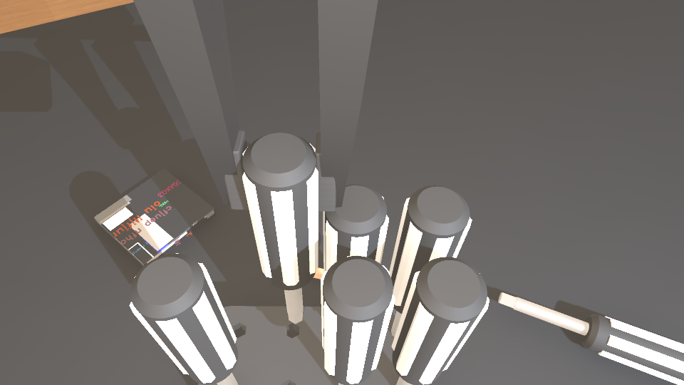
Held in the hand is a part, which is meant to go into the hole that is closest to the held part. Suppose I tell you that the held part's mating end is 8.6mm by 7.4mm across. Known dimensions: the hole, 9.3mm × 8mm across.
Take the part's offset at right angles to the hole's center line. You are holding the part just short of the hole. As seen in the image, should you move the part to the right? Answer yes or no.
No
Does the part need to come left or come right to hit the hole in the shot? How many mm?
Left, 3.1 mm
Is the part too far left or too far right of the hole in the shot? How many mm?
Right, 3.1 mm
